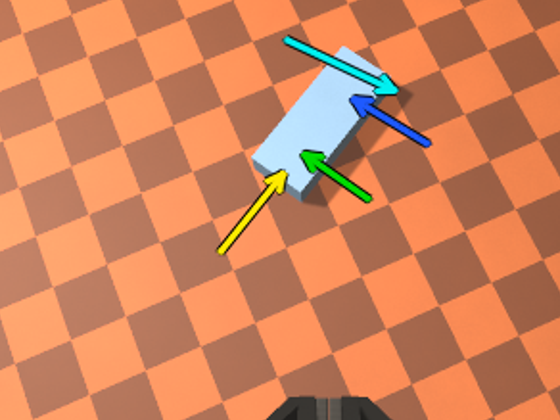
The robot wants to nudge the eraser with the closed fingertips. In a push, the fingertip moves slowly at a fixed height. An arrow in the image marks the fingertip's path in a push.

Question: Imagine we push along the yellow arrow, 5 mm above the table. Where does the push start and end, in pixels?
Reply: From [220, 251] to [282, 174]

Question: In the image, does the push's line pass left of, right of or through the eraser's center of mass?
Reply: Through it

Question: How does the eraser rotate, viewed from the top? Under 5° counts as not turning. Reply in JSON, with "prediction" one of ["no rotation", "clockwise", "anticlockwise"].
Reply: {"prediction": "no rotation"}
